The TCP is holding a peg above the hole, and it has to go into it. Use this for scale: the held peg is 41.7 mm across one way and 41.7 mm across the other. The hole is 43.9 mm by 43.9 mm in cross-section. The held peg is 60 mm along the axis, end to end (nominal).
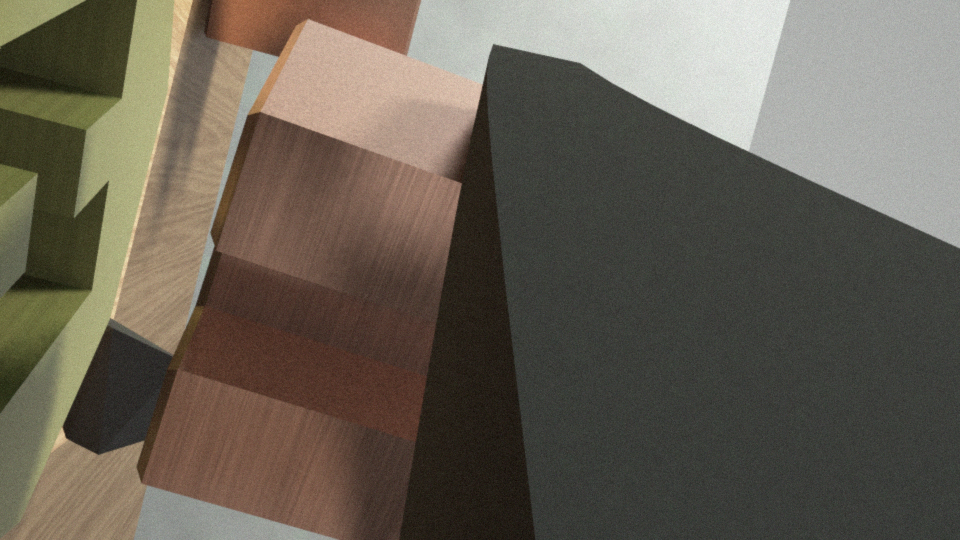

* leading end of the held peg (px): [223, 226]
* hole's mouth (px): [57, 197]
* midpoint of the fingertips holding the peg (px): [479, 285]
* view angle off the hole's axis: 76 degrees
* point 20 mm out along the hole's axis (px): [238, 242]
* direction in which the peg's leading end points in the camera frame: [-0.93, -0.32, -0.19]
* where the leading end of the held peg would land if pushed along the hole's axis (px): [62, 186]
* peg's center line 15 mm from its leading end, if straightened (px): [353, 259]

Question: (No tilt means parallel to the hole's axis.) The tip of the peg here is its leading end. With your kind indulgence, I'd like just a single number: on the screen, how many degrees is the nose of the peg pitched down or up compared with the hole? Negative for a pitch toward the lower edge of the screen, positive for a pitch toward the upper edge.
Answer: +4°

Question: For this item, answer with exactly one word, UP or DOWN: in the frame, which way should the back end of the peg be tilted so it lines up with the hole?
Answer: UP

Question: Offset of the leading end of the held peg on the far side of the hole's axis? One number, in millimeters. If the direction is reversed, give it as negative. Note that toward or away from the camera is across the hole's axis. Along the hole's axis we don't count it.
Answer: 1.1

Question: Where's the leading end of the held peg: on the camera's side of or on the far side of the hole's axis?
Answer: far side

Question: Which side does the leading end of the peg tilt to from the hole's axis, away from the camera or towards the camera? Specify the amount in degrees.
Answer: 4 degrees towards

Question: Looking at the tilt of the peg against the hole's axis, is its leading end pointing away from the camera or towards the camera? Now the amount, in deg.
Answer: 4 degrees towards
